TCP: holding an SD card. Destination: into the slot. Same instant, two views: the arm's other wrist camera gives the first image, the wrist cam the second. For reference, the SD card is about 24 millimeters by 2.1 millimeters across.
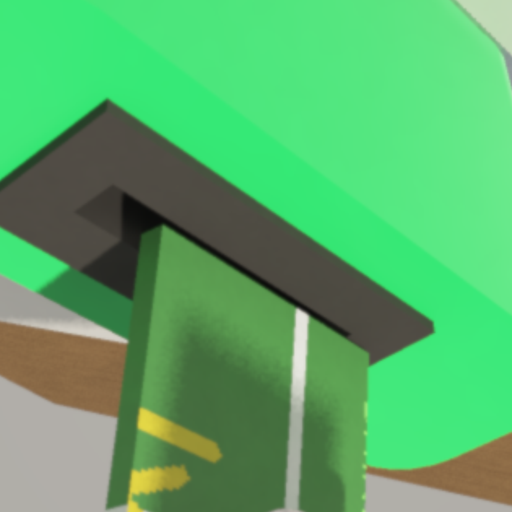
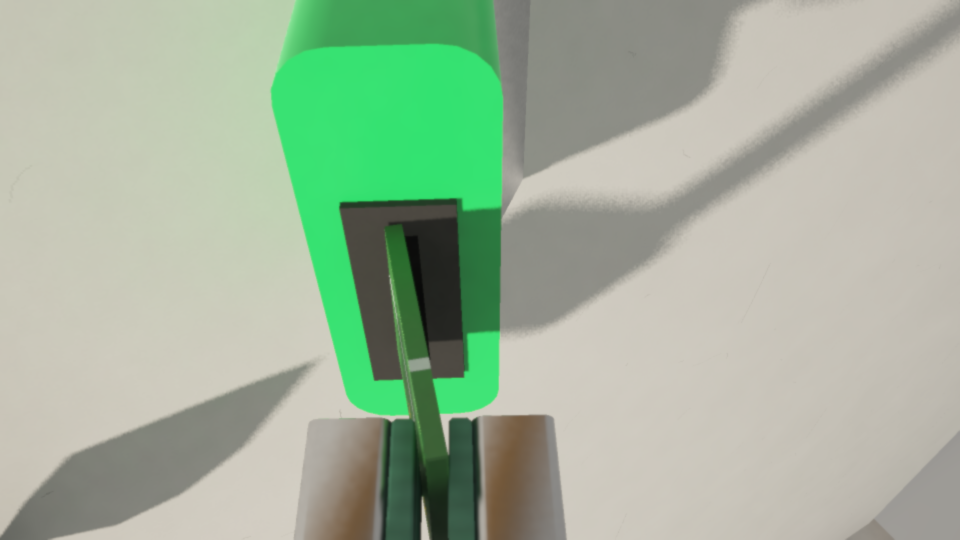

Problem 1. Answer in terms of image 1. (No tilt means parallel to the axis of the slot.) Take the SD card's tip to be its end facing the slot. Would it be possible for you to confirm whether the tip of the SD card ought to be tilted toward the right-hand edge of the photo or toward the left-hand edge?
It ought to be tilted toward the left-hand edge.
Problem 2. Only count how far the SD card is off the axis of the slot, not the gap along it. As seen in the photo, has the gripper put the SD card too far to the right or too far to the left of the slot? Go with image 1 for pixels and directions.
It has put it too far to the right.
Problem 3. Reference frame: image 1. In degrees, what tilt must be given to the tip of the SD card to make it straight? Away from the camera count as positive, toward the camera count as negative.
+7.5°
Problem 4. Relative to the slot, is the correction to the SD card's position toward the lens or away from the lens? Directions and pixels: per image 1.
Toward the lens
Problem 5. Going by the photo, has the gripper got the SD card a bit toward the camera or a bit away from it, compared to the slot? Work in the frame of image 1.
A bit away from the camera, 1.8 mm.
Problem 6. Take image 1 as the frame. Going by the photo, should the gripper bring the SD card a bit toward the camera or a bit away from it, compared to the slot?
A bit toward the camera, 1.8 mm.
